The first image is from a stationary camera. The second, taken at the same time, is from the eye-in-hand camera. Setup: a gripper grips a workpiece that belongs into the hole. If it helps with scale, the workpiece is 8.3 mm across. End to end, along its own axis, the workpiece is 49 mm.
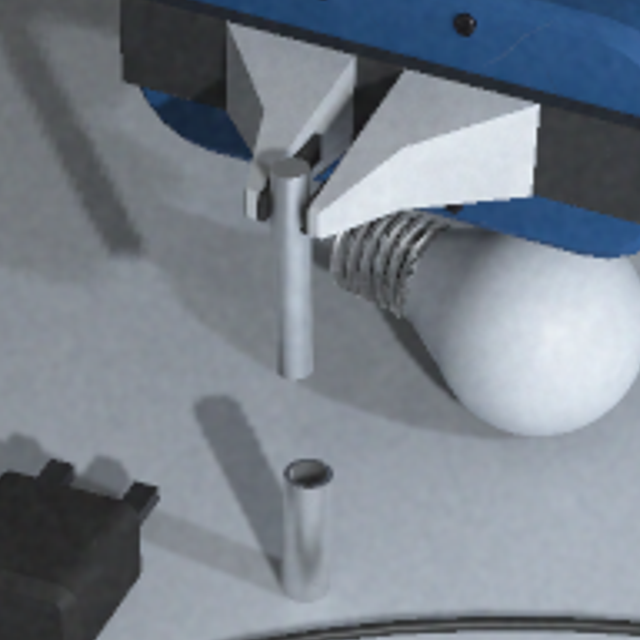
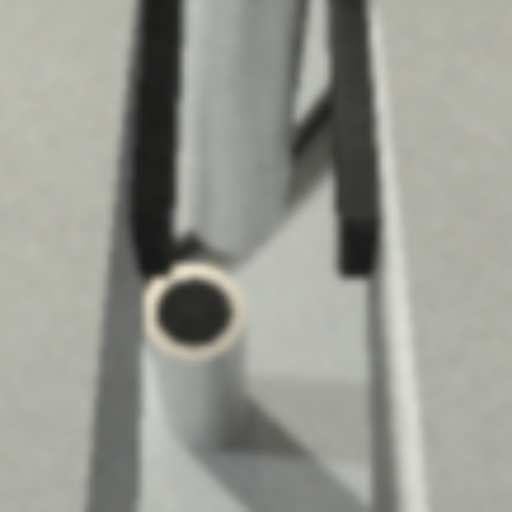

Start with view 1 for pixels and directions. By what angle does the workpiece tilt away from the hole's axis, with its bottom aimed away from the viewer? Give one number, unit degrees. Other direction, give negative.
-1
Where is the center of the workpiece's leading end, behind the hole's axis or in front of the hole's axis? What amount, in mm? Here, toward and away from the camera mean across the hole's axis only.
3.3 mm behind
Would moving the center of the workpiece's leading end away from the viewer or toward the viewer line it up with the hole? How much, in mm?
3.3 mm toward
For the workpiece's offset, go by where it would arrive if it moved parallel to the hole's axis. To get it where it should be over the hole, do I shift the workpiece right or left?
right
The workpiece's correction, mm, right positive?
3.6 mm
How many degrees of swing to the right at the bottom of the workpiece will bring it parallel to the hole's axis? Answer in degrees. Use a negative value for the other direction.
-2
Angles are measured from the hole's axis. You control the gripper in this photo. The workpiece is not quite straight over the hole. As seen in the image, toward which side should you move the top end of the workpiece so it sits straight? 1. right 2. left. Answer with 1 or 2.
1
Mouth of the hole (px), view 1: (308, 473)
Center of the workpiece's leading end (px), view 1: (294, 368)
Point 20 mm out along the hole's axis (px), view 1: (310, 400)
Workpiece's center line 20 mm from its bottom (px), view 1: (292, 290)
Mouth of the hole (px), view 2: (194, 311)
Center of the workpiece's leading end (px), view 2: (235, 211)
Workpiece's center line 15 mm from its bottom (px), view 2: (241, 121)
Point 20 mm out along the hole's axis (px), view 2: (185, 227)
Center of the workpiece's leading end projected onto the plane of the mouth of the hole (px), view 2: (238, 324)
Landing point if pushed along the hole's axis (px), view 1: (292, 464)
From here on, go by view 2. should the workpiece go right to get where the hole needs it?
no
